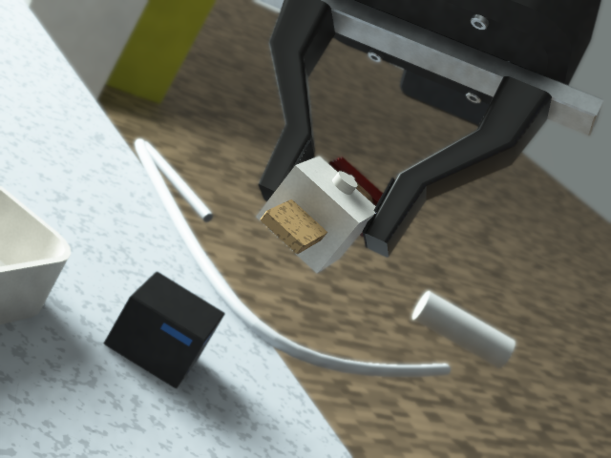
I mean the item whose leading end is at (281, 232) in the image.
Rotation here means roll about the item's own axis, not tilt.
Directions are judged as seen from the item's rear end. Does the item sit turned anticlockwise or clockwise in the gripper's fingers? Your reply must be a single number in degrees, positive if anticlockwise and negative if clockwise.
+18
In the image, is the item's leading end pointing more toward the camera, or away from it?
toward
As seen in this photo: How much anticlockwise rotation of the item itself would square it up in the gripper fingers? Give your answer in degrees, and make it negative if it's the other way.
+18
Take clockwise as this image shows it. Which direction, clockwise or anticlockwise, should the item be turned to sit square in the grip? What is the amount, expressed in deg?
18 degrees anticlockwise
